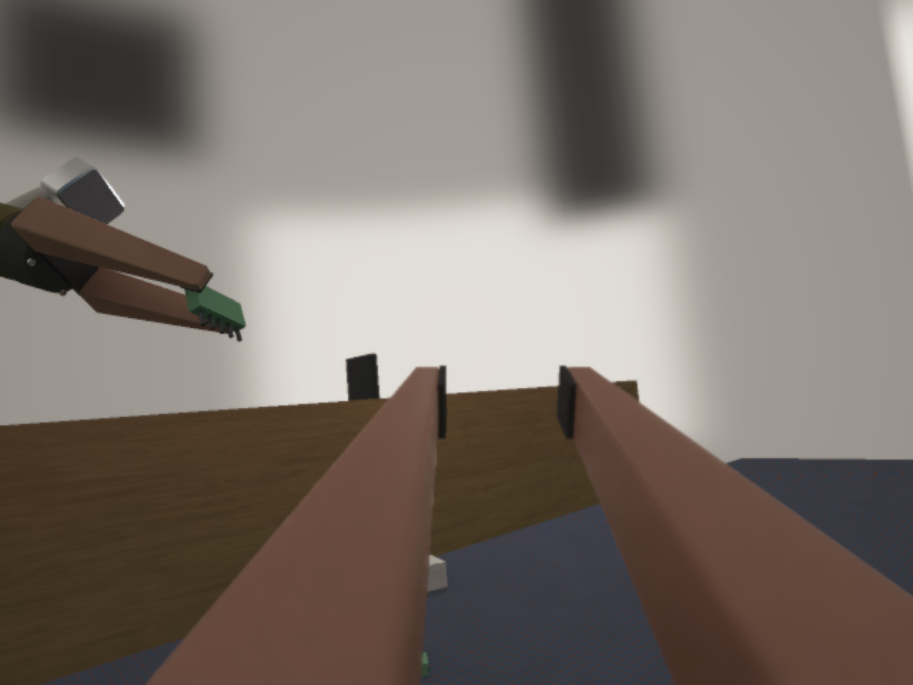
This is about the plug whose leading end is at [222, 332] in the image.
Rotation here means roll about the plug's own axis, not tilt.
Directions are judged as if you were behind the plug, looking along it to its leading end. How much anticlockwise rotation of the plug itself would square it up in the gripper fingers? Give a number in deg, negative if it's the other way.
23
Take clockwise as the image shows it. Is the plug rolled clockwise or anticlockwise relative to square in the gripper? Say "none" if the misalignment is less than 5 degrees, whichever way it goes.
Anticlockwise
